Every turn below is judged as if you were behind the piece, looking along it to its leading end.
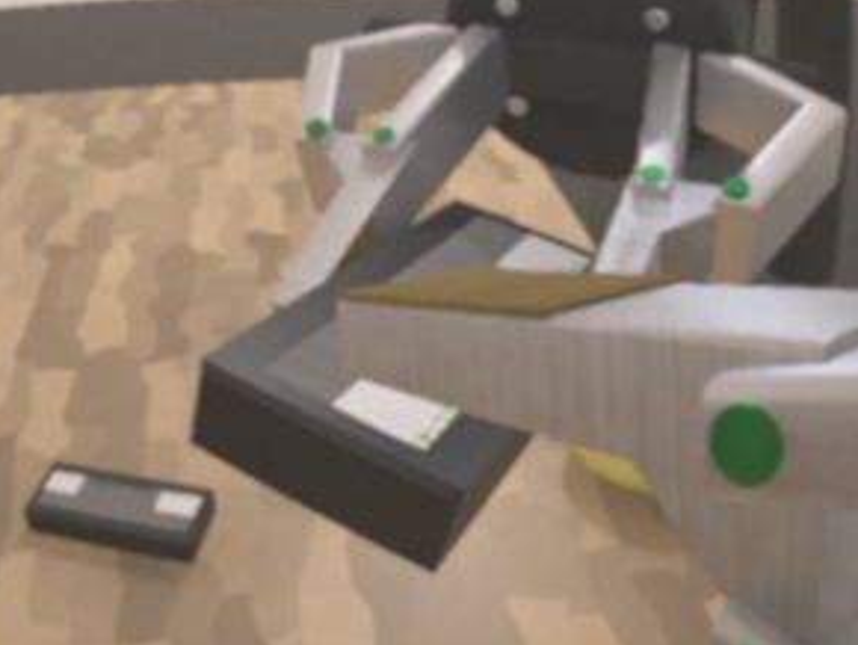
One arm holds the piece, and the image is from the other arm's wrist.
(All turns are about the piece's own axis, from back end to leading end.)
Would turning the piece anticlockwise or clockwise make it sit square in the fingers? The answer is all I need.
clockwise
